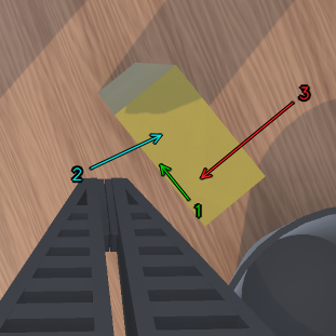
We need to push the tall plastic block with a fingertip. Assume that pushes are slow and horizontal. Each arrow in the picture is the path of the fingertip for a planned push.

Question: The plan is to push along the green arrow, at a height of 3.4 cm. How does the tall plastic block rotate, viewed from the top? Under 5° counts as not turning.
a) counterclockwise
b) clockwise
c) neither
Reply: b
